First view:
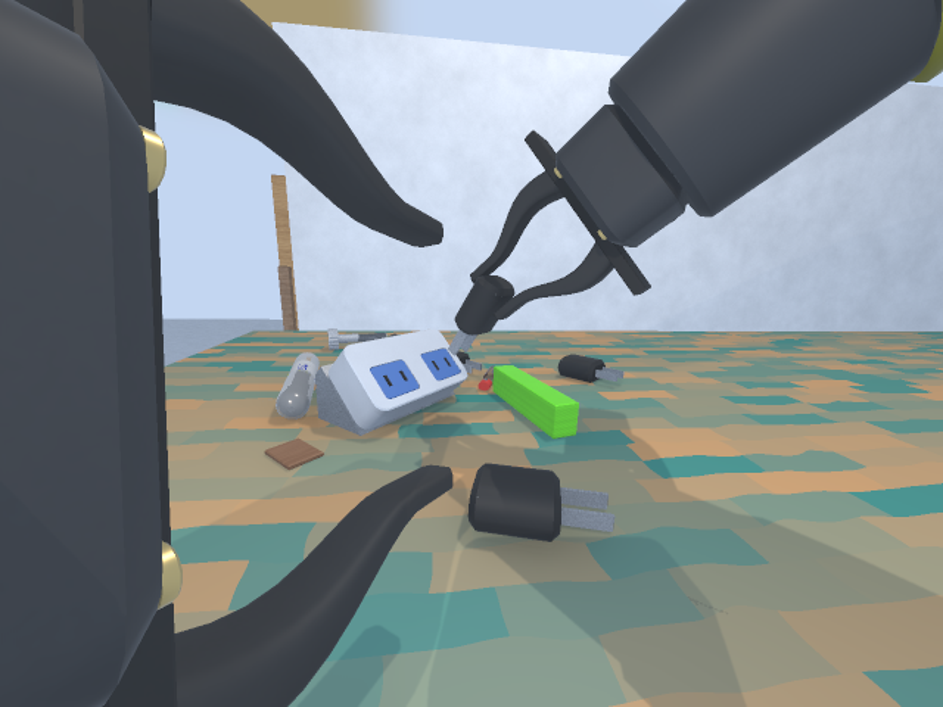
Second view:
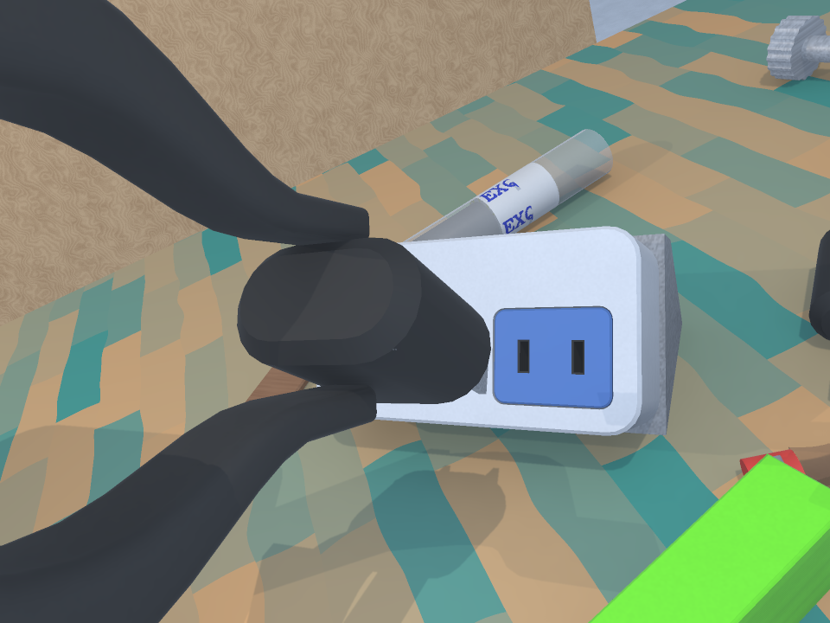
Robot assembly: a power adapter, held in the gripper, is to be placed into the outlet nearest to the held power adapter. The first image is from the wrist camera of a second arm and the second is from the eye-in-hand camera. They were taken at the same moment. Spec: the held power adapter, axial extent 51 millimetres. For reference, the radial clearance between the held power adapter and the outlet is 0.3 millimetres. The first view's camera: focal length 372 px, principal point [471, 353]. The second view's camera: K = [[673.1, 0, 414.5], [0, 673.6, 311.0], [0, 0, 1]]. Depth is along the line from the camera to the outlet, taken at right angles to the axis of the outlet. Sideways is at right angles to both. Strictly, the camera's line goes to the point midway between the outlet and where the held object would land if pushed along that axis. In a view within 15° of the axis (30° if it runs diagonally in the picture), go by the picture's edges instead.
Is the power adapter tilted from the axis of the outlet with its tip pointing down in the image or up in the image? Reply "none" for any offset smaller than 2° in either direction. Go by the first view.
down
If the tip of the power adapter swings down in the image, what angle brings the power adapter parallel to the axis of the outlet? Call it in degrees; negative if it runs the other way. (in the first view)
-13
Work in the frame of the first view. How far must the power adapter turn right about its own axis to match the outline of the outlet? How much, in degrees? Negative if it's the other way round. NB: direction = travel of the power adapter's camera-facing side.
-2
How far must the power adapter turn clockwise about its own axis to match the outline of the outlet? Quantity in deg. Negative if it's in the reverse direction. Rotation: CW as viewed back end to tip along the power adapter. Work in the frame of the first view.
2
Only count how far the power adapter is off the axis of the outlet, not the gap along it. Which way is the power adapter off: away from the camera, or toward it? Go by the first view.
toward
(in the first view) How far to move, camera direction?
12 mm away from the camera.
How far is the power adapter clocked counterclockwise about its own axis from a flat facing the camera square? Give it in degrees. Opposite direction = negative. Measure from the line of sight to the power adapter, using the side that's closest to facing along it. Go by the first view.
-23
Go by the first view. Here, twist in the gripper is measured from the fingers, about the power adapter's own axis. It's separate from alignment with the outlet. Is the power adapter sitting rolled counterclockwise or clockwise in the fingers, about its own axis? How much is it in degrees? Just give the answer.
counterclockwise, 1°
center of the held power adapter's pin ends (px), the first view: [457, 350]
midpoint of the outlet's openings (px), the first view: [441, 363]
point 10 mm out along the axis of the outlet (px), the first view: [449, 355]
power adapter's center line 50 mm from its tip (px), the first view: [497, 284]
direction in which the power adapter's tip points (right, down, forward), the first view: [-0.48, 0.75, 0.45]
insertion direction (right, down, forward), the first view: [-0.60, 0.56, 0.56]
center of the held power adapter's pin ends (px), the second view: [454, 378]
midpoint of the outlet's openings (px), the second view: [550, 356]
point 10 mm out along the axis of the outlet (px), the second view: [535, 356]
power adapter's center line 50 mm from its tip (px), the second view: [318, 298]
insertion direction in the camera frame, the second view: [0.49, 0.06, 0.87]
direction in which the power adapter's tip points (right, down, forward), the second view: [0.43, 0.31, 0.85]
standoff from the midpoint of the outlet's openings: 0.026 m
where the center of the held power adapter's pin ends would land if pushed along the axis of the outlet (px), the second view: [502, 376]
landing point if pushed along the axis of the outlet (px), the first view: [434, 372]
